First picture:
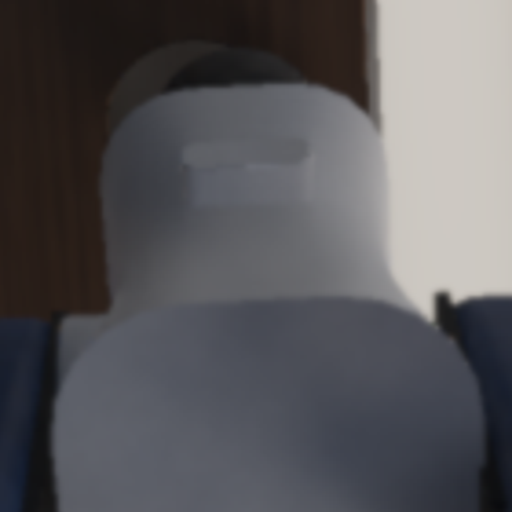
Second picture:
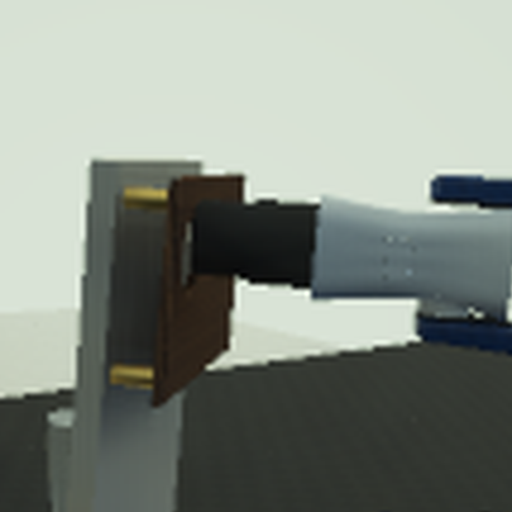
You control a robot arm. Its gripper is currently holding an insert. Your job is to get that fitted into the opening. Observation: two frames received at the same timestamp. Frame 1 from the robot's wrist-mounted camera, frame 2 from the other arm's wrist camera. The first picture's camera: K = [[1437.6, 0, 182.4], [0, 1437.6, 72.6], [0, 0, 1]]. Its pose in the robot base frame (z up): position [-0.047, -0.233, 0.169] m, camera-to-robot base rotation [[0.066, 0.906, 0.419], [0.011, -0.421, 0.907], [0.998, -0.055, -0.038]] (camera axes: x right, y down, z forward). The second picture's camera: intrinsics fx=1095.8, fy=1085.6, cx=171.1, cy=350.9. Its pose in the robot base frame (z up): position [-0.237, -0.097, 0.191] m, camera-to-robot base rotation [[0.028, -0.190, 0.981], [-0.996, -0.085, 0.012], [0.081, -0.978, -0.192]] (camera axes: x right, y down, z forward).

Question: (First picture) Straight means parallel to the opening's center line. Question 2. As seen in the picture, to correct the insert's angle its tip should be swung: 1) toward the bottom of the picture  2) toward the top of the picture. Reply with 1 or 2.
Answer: 1
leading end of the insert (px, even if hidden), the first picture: (237, 128)
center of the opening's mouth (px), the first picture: (195, 128)
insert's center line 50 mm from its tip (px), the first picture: (256, 340)
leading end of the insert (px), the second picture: (196, 236)
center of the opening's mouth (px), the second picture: (192, 255)
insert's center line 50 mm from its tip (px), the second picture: (412, 254)
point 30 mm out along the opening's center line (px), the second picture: (318, 268)
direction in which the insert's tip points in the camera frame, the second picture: [-0.98, -0.10, 0.17]
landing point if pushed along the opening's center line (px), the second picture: (193, 236)
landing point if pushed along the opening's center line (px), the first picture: (237, 126)
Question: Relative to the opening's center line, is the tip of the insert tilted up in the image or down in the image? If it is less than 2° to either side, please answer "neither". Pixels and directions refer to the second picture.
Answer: neither
